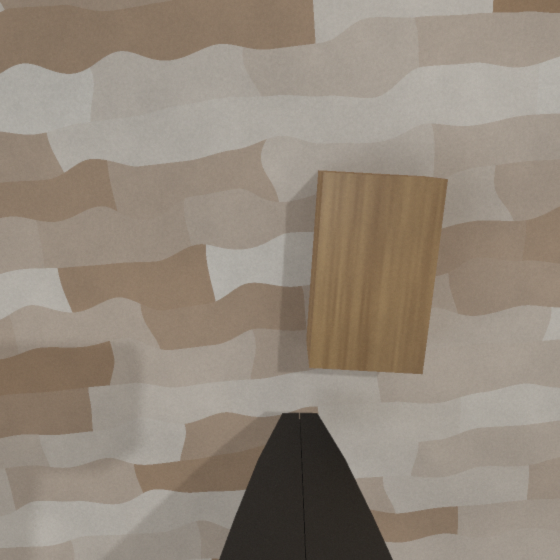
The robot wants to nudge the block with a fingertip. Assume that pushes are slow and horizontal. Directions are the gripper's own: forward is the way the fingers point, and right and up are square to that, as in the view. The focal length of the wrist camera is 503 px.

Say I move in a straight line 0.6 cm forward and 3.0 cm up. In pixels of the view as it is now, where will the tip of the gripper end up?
[299, 325]

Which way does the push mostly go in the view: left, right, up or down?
up

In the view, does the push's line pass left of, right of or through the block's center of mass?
Left of it

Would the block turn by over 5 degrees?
Yes.

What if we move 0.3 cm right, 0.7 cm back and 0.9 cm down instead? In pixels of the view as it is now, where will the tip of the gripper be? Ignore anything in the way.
[311, 469]
